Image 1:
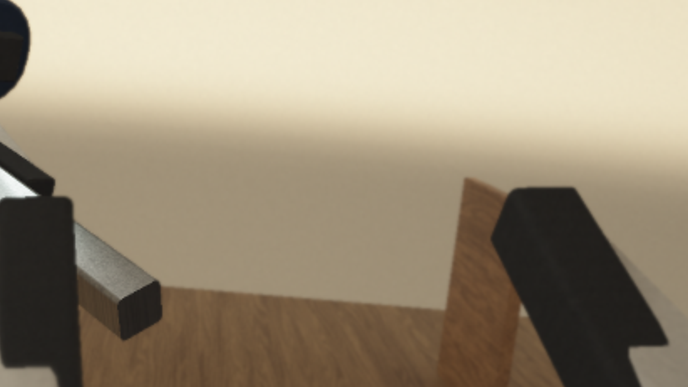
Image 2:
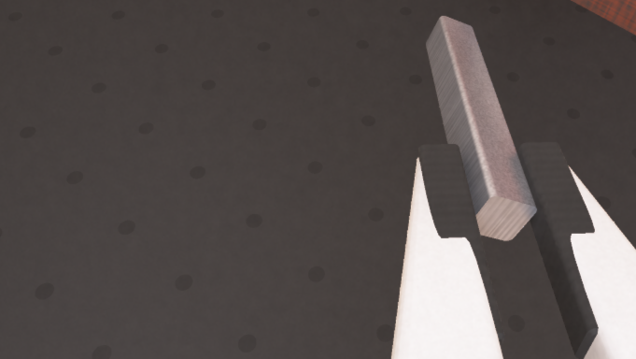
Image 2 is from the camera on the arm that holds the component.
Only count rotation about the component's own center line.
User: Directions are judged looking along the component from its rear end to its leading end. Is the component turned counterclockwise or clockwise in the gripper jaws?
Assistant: clockwise
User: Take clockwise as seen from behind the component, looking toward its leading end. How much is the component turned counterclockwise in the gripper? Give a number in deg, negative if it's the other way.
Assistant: -22
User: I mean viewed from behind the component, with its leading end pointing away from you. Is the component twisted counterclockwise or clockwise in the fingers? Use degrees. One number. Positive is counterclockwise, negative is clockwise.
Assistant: -22
